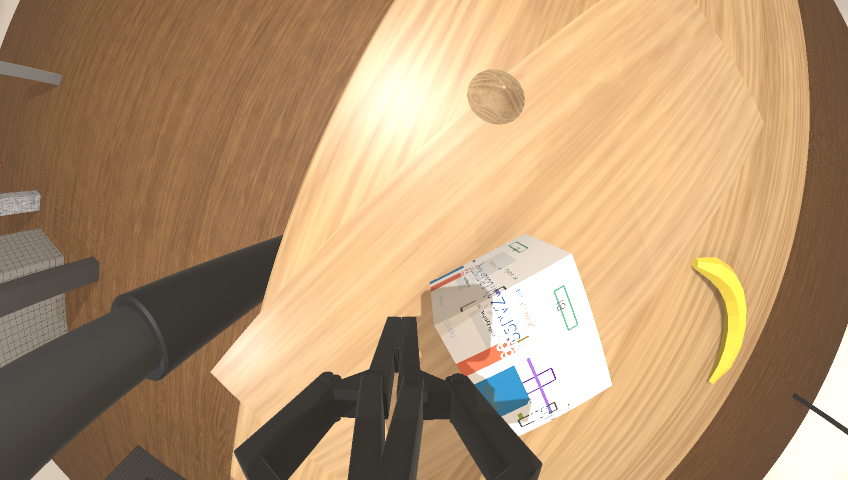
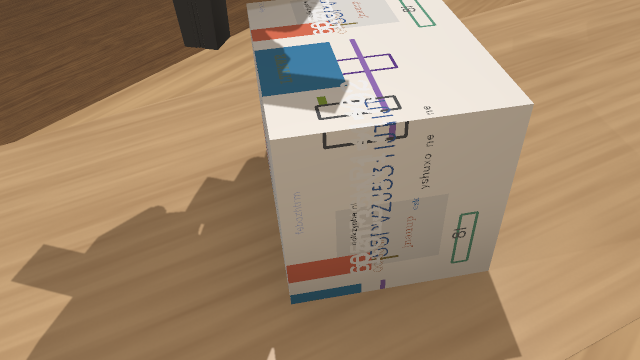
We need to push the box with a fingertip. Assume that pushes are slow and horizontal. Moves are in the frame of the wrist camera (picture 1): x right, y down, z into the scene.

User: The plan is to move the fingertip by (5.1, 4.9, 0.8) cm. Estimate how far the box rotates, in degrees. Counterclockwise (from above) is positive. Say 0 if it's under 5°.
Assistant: 10

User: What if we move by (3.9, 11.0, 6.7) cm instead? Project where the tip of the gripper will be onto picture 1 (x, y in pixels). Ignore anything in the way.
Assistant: (458, 431)

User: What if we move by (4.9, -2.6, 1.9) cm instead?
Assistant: (491, 273)

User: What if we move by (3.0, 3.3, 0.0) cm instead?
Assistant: (458, 385)

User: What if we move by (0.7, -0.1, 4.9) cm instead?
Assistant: (418, 306)
